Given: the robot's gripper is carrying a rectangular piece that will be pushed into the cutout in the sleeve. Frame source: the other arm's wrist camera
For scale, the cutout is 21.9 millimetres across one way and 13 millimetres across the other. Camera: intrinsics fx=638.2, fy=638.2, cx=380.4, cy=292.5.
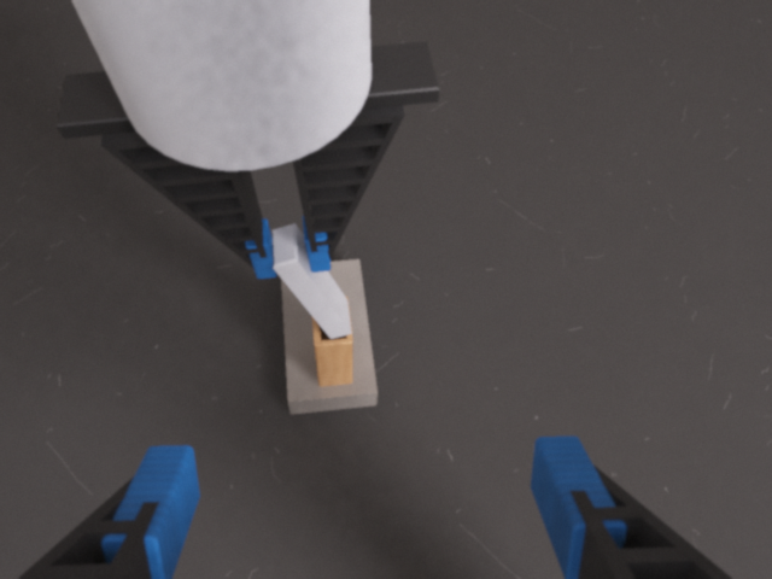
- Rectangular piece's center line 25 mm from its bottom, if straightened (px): [339, 294]
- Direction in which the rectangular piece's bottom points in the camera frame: [0.27, 0.47, 0.84]

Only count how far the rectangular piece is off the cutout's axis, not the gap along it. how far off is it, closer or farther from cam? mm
closer, 1.9 mm
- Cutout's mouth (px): [331, 320]
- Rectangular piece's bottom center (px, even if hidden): [339, 320]

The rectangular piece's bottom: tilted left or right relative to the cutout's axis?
Right

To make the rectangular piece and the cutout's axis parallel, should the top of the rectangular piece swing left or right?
Right
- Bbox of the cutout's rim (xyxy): [317, 301, 345, 339]

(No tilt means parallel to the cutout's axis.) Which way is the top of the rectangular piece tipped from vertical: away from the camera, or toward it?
toward

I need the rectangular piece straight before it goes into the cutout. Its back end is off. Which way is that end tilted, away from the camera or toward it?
Toward the camera.
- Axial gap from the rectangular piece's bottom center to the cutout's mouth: 2.9 mm
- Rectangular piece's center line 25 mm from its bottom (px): [323, 297]

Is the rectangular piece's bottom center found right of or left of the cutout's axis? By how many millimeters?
4.5 mm right

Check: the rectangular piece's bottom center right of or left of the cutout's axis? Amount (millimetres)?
4.5 mm right
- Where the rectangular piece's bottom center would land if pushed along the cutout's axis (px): [340, 322]

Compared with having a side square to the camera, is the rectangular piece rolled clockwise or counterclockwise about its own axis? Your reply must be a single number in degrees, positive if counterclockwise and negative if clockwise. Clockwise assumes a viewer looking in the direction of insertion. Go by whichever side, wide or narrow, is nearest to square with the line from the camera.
-26
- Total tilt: 18°
